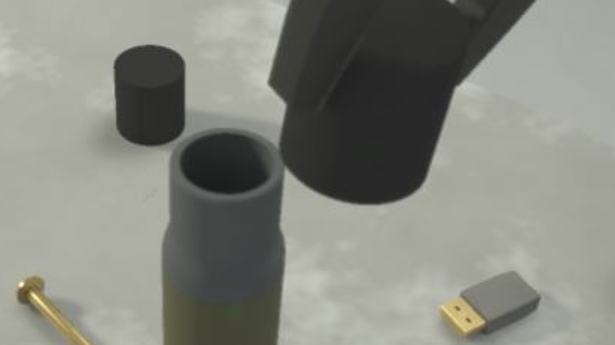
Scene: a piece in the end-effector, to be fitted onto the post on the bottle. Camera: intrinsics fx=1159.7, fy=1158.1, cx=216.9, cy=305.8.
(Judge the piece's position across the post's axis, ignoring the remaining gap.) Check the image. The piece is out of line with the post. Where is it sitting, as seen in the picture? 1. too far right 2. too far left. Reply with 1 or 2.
1
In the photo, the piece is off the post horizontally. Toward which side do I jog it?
The left side
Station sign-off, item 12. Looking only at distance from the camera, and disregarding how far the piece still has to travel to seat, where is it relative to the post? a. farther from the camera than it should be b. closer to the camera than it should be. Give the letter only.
b
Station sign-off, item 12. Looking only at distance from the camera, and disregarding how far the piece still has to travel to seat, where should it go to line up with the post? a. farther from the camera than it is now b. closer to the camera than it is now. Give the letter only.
a
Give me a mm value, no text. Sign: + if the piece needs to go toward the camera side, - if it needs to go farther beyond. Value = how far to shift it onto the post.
-12.8
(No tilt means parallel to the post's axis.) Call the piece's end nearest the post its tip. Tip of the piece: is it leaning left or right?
Left.
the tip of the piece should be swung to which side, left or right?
right
